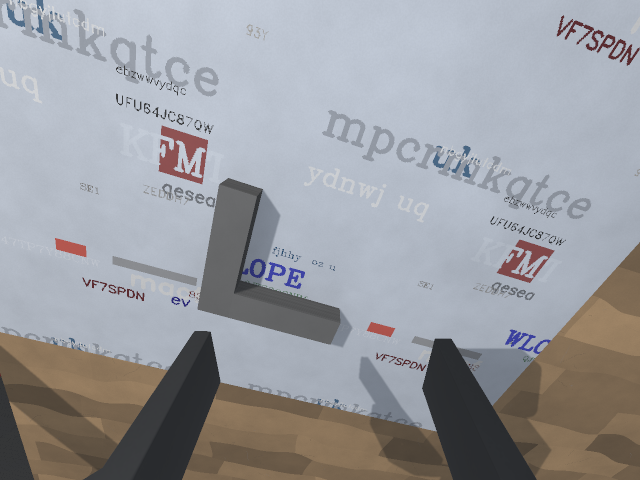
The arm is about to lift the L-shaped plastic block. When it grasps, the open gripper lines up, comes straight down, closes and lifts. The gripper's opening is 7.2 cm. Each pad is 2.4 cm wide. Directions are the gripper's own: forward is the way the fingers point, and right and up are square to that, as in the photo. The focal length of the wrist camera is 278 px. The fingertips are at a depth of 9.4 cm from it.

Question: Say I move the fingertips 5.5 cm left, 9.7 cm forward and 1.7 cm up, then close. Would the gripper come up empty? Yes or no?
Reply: No
